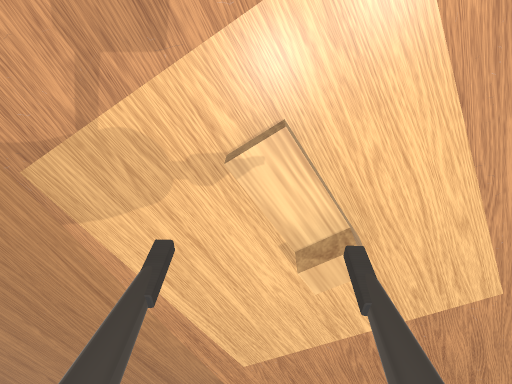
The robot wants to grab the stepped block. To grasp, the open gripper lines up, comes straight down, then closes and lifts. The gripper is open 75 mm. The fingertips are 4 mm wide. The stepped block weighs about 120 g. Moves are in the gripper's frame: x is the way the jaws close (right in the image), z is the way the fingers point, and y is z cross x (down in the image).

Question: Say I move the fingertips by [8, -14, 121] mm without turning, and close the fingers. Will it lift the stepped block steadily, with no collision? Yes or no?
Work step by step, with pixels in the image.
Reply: Open fingertips: [224, 122] and [322, 125]
Their height above the table: 11 mm
Way in: clear.
The fingers overlap it by 6 mm from their tips.
They only catch its edge, so the first finger pushes it aside.
Answer: No

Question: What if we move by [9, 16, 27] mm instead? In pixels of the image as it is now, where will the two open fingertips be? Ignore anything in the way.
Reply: [207, 233] and [344, 237]

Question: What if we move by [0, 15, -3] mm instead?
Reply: [177, 273] and [339, 279]

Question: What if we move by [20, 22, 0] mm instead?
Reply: [220, 280] and [376, 285]

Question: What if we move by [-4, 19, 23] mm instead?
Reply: [182, 240] and [320, 245]

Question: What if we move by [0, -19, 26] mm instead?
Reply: [183, 178] and [338, 183]

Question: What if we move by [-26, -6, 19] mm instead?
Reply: [131, 207] and [284, 212]

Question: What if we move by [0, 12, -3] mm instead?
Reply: [176, 267] and [340, 273]
